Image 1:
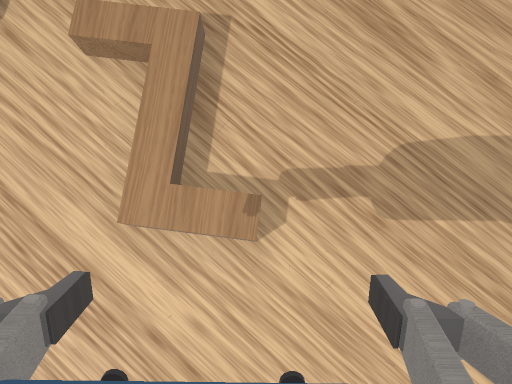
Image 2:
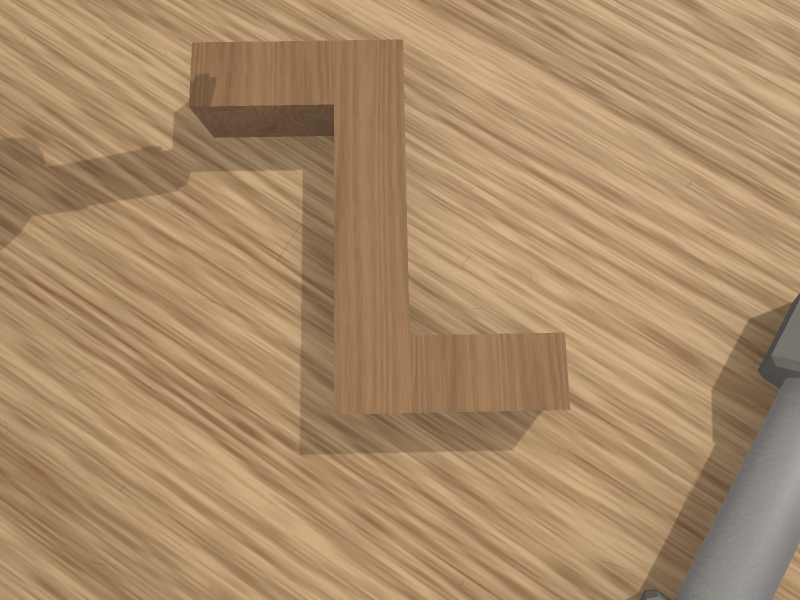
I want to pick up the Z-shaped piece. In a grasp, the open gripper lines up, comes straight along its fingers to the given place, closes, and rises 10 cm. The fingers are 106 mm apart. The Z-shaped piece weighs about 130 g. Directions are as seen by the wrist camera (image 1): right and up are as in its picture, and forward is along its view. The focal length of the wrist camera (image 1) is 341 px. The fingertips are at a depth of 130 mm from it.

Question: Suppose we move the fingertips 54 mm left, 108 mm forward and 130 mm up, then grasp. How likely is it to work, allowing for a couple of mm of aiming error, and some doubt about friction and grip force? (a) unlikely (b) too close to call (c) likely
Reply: b

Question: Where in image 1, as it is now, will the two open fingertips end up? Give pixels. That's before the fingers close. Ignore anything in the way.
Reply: (89, 56) and (241, 58)

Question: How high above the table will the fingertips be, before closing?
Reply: 25 mm
